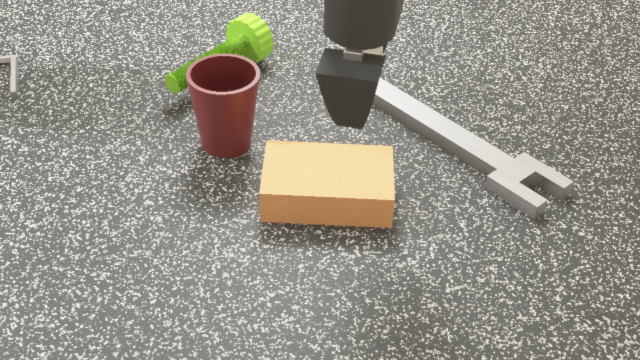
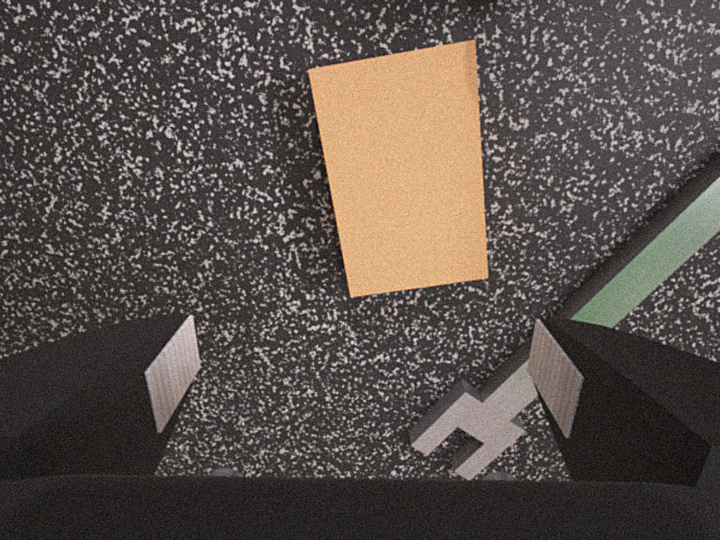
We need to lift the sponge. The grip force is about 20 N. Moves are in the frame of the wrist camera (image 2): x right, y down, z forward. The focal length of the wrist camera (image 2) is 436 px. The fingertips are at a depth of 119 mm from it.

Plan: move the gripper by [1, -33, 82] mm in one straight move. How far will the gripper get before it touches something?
All the way

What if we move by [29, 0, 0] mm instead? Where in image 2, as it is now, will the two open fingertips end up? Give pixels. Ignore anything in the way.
[304, 340] and [639, 344]

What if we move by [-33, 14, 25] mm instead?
[125, 369] and [400, 373]

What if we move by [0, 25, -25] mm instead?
[153, 476] and [577, 482]

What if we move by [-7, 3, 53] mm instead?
[230, 326] and [461, 329]

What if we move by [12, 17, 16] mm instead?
[254, 387] and [548, 391]

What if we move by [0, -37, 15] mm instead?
[215, 213] and [512, 216]

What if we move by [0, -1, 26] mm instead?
[226, 325] and [500, 328]
